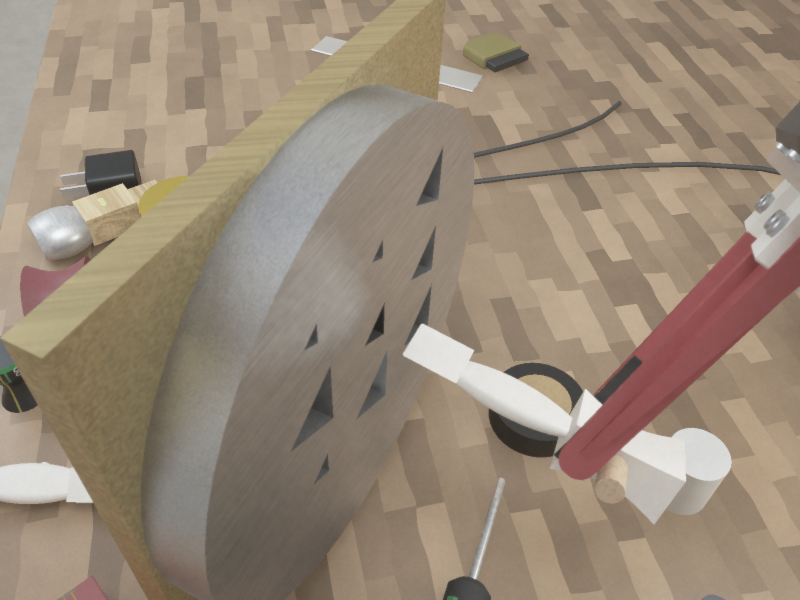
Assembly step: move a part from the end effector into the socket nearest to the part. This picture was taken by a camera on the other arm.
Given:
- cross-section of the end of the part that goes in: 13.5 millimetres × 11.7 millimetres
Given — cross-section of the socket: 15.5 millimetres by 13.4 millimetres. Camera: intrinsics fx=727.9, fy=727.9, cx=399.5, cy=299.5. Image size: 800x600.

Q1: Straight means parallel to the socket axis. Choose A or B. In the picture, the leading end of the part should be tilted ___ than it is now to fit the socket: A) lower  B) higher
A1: A
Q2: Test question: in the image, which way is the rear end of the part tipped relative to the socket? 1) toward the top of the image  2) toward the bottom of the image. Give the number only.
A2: 2
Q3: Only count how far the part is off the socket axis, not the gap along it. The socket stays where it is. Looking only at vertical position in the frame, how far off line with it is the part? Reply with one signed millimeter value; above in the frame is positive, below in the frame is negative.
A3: -1.2 mm
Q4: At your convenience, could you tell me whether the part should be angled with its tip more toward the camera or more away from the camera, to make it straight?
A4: Away
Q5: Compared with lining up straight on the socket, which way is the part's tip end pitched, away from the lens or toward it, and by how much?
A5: Toward the lens, 8°
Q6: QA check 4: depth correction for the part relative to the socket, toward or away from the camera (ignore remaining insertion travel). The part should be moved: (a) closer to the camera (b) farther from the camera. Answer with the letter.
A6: a
